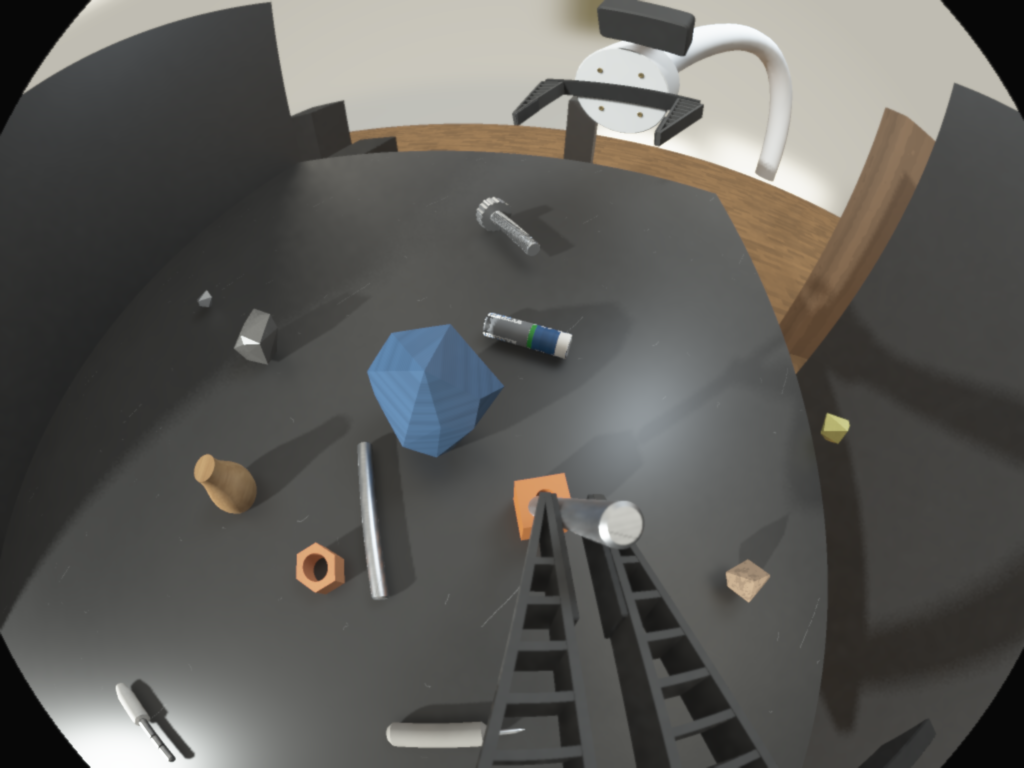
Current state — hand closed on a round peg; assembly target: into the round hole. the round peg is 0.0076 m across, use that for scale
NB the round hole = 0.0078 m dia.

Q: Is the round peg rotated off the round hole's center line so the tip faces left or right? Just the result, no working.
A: left

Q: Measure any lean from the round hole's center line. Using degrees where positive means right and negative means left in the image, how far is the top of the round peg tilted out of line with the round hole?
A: 11°

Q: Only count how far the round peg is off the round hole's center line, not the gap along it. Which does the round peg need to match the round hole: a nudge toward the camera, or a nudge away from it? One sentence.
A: It needs a nudge away from the camera.

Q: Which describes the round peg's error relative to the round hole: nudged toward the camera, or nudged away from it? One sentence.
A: It's nudged toward the camera.

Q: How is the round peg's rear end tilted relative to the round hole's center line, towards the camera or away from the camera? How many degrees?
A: 17 degrees towards

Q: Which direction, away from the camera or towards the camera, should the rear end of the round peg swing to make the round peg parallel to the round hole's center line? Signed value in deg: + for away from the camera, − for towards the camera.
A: 17

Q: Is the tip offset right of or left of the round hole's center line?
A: left

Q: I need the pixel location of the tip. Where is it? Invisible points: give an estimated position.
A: x=538, y=506

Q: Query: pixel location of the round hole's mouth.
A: x=545, y=498

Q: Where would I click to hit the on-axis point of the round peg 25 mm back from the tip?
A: x=553, y=510

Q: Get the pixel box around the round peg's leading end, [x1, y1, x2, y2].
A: [530, 498, 546, 514]

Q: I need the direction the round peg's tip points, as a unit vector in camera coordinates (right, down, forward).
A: [-0.11, 0.29, 0.95]

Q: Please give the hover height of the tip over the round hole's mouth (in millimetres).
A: 9

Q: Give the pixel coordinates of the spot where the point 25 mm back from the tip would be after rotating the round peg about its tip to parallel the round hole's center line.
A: x=545, y=481

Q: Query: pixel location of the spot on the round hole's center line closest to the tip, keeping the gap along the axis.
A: x=548, y=490

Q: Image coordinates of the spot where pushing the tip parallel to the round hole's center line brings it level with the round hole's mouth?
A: x=536, y=513
